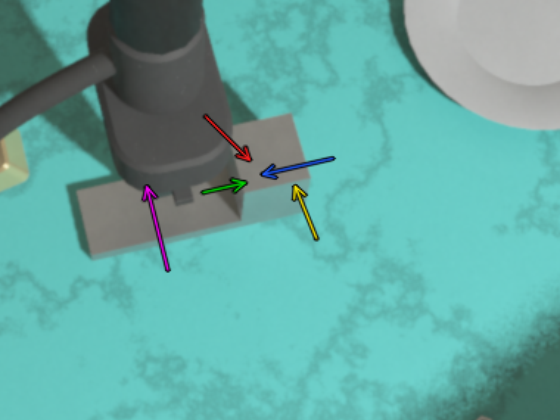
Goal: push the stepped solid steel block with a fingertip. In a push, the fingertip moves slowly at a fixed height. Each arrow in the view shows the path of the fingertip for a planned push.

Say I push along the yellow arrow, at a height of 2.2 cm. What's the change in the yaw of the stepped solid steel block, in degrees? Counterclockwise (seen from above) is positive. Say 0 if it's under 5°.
14

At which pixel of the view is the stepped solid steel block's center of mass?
(232, 182)
